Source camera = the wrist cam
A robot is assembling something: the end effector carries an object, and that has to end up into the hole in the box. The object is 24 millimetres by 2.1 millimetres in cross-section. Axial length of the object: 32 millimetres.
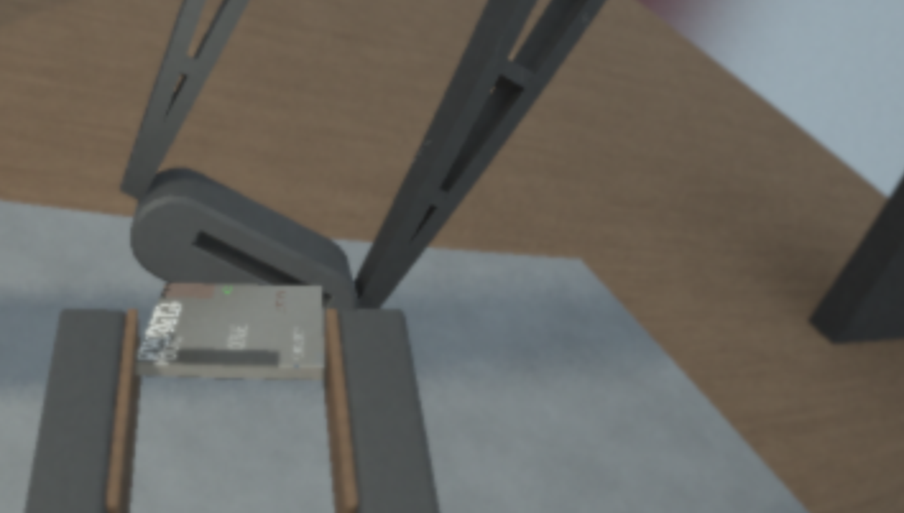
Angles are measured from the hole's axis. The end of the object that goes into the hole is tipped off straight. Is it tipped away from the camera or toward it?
away
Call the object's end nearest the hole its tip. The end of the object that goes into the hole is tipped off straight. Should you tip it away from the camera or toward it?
toward
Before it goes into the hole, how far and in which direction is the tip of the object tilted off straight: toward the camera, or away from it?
5° away from the camera
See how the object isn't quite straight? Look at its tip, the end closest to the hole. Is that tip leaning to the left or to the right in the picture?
Right
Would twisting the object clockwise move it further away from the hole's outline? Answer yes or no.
No
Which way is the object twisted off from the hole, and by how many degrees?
Counterclockwise, 29°
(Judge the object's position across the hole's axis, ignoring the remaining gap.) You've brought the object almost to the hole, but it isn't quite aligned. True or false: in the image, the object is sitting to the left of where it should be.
True
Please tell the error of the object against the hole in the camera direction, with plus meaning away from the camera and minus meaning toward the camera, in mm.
-2 mm
